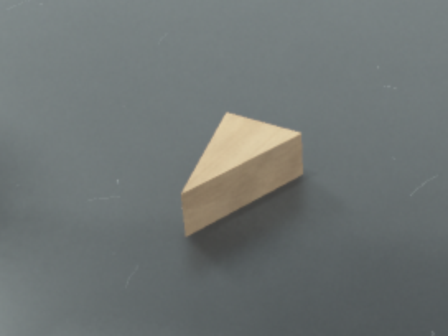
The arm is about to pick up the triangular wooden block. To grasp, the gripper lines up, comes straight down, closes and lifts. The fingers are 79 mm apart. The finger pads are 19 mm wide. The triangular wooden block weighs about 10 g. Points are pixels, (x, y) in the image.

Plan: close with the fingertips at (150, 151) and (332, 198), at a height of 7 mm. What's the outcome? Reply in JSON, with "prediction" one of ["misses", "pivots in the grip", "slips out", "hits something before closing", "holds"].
{"prediction": "holds"}
